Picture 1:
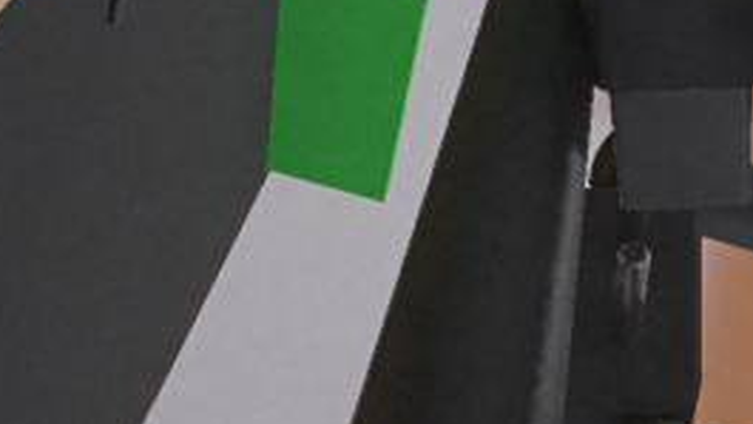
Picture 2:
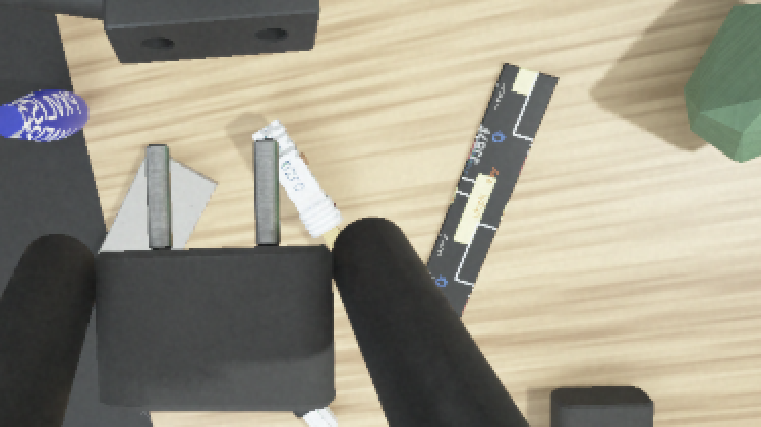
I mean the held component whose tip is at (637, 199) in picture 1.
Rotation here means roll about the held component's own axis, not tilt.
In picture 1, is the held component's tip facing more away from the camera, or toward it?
Toward

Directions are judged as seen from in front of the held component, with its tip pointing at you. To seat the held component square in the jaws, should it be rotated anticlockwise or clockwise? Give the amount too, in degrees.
Anticlockwise, 6 degrees

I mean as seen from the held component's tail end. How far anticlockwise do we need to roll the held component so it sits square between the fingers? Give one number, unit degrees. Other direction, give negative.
-6
